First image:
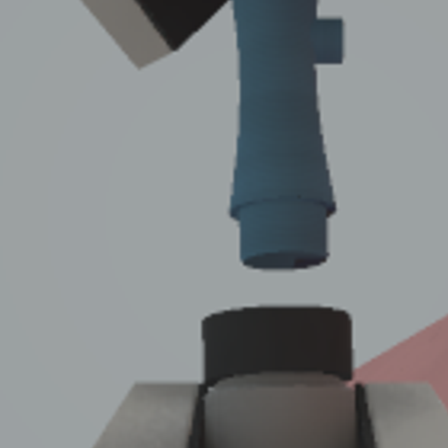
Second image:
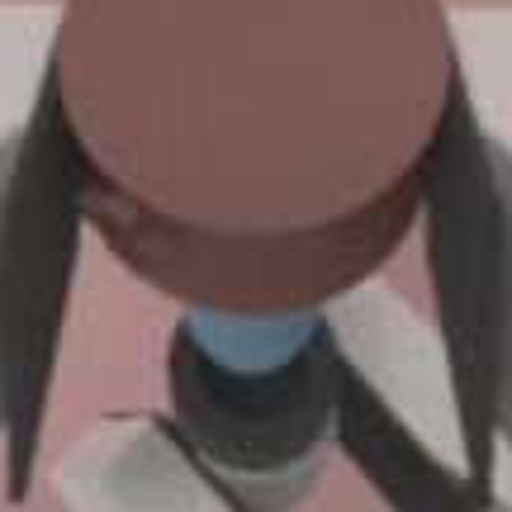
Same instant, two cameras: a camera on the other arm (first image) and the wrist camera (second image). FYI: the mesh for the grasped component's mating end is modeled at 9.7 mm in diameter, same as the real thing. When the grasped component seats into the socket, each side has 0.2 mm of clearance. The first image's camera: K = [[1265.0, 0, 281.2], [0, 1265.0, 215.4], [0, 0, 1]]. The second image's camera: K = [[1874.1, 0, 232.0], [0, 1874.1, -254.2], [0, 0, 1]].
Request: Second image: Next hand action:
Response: Shift the grasped component 2 mm nearer to the camera. Then push it straight in.
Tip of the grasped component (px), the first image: (284, 261)
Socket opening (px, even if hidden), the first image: (276, 319)
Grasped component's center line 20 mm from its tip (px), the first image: (278, 88)
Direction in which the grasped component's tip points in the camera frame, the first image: [0.04, 0.97, -0.26]
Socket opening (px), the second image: (253, 363)
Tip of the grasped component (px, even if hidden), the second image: (251, 319)
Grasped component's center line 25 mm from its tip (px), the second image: (252, 208)
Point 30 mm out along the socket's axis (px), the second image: (255, 236)
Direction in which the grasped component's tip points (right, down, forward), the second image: [0.01, 0.59, 0.81]
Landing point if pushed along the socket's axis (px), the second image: (251, 344)
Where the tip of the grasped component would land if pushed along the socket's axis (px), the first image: (286, 321)
